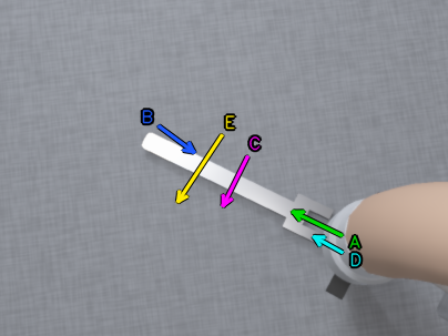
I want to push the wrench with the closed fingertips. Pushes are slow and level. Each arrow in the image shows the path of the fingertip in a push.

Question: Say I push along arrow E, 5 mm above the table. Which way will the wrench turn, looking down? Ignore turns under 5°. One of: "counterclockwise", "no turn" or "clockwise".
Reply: counterclockwise
